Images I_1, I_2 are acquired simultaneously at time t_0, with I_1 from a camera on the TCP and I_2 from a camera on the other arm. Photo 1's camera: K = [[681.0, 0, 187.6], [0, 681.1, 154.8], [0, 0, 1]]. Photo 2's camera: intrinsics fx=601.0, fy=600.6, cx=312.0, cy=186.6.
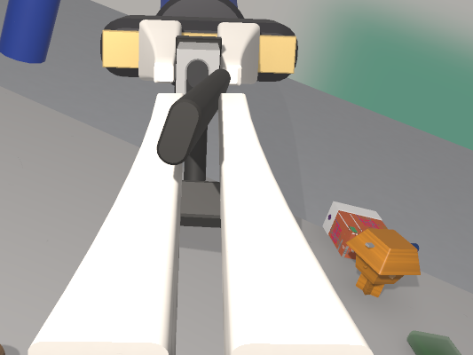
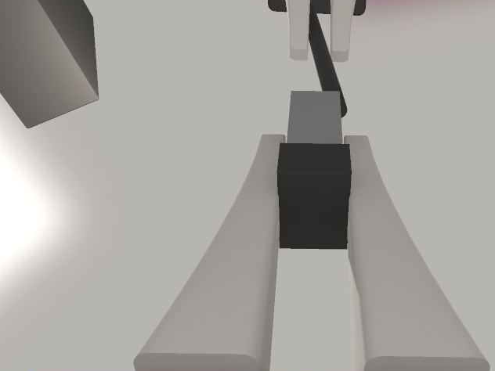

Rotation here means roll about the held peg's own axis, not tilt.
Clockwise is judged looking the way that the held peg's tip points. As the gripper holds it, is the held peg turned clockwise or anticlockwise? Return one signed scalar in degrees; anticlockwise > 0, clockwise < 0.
-20

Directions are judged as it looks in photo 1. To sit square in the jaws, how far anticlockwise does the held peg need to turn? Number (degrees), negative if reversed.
20

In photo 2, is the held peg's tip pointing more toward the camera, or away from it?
Toward
